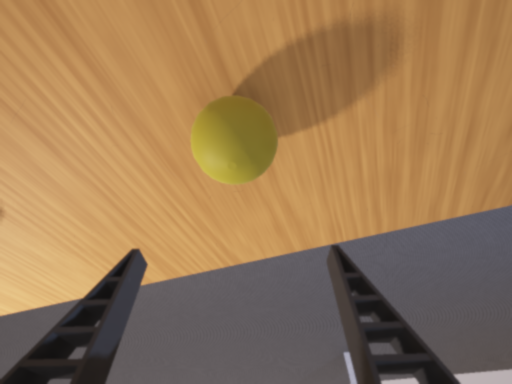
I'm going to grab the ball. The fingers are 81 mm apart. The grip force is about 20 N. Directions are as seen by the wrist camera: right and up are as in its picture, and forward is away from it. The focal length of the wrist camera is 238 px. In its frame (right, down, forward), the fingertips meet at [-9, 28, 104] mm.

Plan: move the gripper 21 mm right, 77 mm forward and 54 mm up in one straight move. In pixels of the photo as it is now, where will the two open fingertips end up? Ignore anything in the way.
[218, 158] and [325, 156]

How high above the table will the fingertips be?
39 mm

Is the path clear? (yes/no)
no

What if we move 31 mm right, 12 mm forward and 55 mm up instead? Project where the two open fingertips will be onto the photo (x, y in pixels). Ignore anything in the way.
[218, 137] and [385, 133]

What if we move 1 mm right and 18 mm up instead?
[145, 216] and [330, 213]

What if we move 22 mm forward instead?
[163, 245] and [315, 242]

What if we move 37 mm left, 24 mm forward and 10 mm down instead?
[95, 262] and [245, 259]
